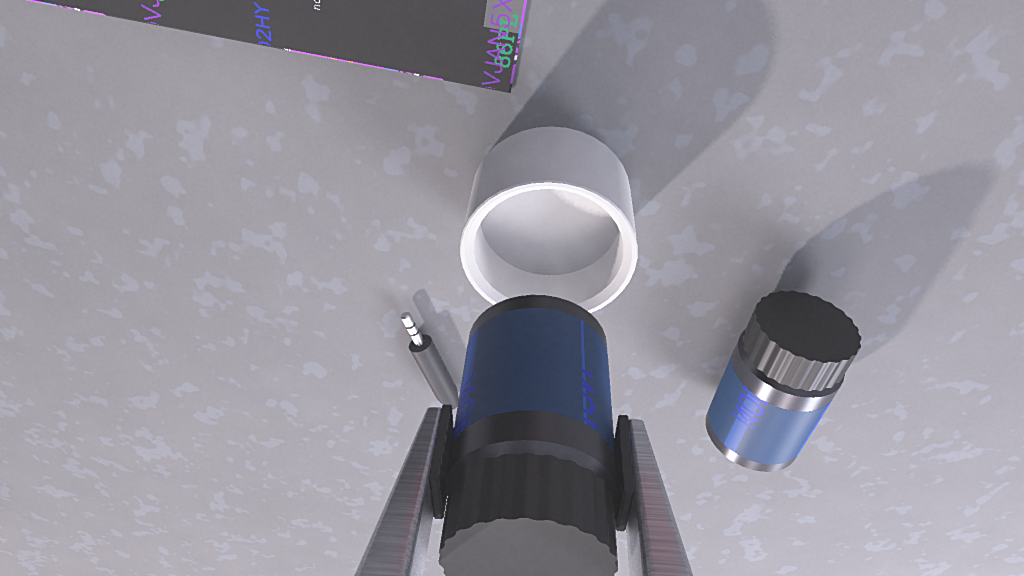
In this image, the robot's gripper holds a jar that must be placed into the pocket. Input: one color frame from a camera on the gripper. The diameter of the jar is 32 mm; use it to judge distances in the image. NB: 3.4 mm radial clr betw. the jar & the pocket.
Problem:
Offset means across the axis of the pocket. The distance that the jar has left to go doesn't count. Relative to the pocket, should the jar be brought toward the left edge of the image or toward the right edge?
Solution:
It should be brought toward the right edge.
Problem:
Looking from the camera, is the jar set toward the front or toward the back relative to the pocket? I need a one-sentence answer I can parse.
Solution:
It is set toward the back.
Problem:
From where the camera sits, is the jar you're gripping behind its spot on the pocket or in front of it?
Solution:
Behind
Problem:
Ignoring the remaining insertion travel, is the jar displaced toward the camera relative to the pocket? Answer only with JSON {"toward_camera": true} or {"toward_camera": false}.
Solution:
{"toward_camera": false}
